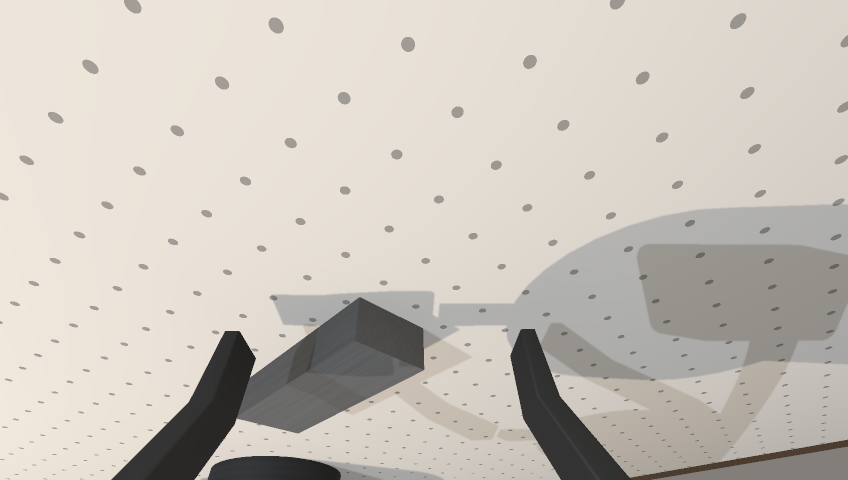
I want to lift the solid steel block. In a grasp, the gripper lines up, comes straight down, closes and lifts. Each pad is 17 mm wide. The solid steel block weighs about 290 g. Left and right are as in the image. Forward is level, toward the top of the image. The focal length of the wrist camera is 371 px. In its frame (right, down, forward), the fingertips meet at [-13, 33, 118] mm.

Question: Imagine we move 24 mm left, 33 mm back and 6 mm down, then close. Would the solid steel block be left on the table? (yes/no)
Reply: no

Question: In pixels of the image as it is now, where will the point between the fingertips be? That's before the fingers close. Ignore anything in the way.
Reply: [328, 375]

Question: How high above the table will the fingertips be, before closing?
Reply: 7 mm

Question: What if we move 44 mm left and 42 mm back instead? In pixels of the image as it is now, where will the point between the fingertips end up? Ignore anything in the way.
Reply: [280, 401]

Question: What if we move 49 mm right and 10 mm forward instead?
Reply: [545, 323]

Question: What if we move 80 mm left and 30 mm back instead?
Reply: [171, 390]
